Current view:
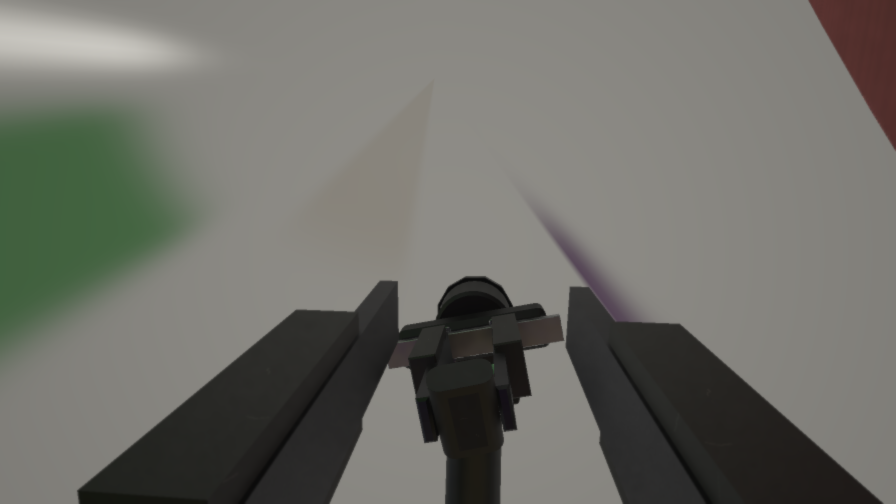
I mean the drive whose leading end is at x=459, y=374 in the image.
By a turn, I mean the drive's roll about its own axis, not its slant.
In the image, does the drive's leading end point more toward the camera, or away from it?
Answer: toward

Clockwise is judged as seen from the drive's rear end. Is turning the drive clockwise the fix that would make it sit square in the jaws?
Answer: no

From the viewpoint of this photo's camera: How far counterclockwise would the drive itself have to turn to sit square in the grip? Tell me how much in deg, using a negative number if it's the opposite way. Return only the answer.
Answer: -6

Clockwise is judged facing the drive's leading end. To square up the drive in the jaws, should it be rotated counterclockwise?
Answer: no

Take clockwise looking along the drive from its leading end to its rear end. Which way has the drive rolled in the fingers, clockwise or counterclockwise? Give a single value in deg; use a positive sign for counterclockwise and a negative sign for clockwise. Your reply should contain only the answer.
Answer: 6
